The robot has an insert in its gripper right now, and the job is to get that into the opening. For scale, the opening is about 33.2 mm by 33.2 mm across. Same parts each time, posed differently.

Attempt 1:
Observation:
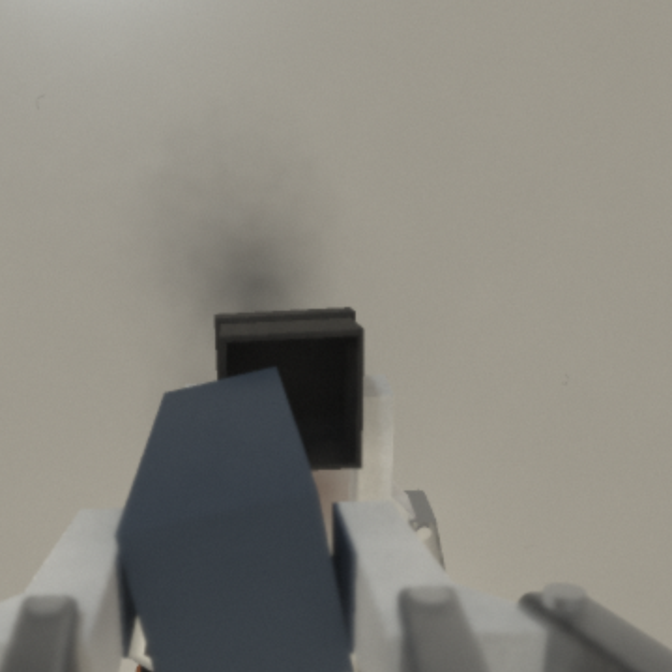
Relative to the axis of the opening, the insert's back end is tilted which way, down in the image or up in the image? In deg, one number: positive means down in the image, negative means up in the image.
0.0
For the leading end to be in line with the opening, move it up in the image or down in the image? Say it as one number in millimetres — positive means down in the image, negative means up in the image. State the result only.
-7
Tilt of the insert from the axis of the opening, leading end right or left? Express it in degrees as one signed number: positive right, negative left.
0.0
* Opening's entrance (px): (292, 404)
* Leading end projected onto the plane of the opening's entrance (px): (232, 432)
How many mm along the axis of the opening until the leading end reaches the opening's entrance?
Can't tell exactly from nearly end-on: roughly 0 to 20 mm. A side view would settle it.

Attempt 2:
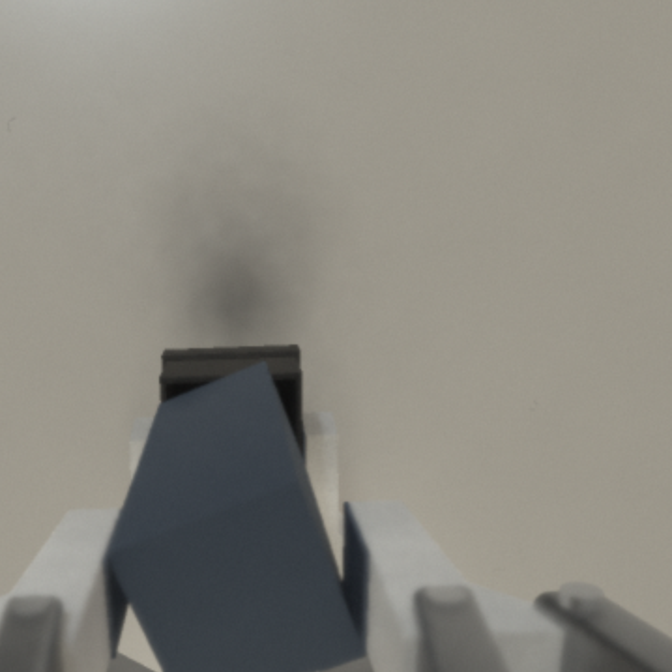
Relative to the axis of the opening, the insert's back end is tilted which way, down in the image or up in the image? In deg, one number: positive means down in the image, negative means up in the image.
-0.2
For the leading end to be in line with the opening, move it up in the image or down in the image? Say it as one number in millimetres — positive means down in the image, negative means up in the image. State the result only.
+3
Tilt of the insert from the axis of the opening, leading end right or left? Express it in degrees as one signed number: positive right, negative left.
-0.5
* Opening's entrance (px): (232, 444)
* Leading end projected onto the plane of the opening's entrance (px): (232, 434)
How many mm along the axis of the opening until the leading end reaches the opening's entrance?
Can't tell exactly from nearly end-on: roughly 0 to 18 mm. A side view would settle it.

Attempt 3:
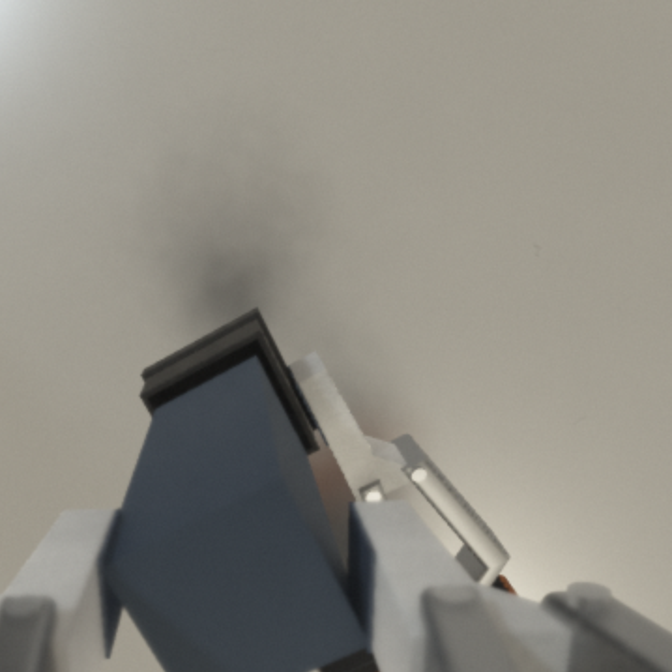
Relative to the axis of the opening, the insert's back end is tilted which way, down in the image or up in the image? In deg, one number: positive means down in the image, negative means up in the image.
+0.2
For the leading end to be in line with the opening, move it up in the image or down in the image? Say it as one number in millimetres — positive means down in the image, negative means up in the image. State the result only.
0
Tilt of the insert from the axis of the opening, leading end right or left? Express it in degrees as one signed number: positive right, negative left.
0.0
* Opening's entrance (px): (230, 422)
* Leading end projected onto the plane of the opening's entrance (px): (231, 423)
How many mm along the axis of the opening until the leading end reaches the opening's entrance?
Can't tell exactly from nearly end-on: roughly 4 to 28 mm. A side view would settle it.

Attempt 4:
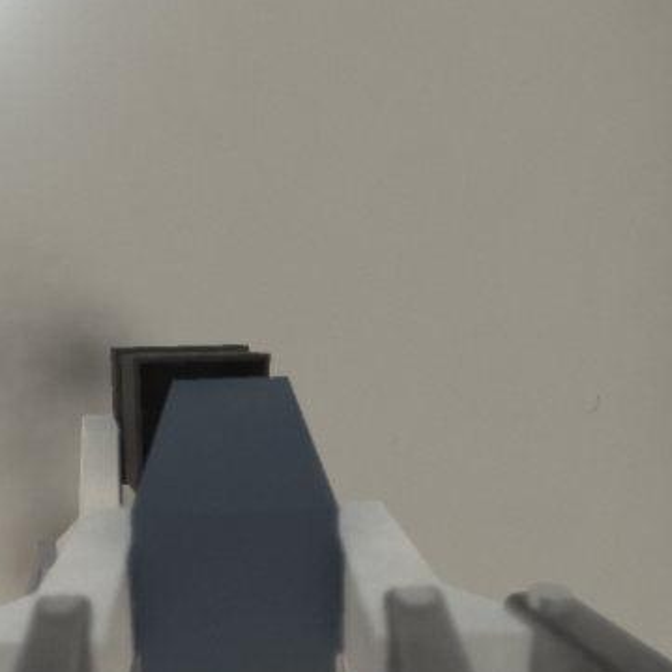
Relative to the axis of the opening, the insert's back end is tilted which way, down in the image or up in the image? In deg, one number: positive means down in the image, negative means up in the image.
+6.8
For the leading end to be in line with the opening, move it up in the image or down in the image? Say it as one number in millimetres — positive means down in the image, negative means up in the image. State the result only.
-2
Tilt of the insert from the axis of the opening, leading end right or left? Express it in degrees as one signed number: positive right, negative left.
+13.9
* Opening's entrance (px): (203, 425)
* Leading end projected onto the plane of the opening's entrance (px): (226, 431)
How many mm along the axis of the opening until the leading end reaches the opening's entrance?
Can't tell exactly from nearly end-on: roughly 0 to 23 mm. A side view would settle it.

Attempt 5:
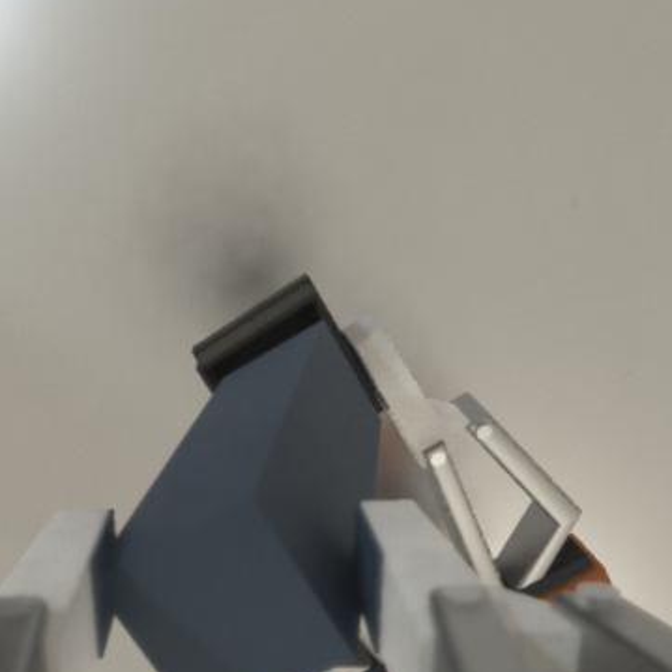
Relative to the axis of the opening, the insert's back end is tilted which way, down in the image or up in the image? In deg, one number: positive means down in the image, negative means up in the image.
+6.9
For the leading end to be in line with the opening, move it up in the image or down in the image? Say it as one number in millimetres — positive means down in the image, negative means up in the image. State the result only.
0
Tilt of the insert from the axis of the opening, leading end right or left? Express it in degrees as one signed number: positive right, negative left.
+11.1
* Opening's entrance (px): (290, 390)
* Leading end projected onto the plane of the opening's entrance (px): (298, 391)
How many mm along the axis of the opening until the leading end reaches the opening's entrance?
Can't tell exactly from nearly end-on: roughly 4 to 28 mm. A side view would settle it.
